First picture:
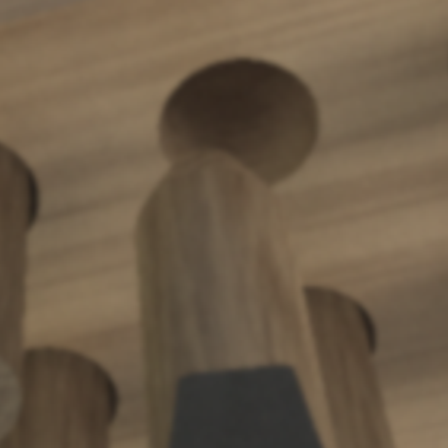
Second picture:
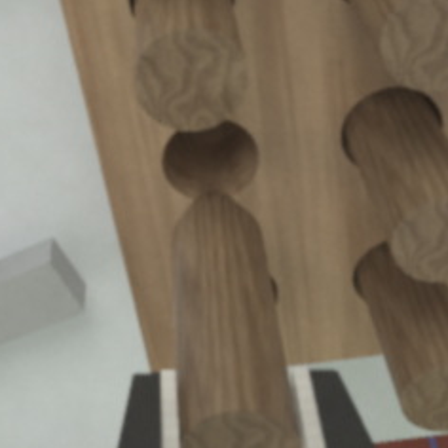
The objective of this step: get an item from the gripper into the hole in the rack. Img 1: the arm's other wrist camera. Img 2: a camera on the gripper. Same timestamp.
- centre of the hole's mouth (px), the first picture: [238, 127]
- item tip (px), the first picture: [204, 180]
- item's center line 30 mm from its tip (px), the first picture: [227, 348]
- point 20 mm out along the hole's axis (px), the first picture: [256, 224]
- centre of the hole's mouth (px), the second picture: [210, 160]
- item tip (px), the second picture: [213, 209]
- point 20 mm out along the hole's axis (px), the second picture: [217, 215]
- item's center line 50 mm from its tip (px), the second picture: [234, 397]
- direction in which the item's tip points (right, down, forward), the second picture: [0.05, -0.52, 0.85]
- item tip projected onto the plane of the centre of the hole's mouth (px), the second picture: [209, 181]
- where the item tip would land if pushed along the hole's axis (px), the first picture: [197, 132]

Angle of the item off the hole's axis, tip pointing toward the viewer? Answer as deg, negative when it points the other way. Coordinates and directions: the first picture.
0

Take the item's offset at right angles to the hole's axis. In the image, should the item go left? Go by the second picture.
No

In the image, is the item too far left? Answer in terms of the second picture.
Yes
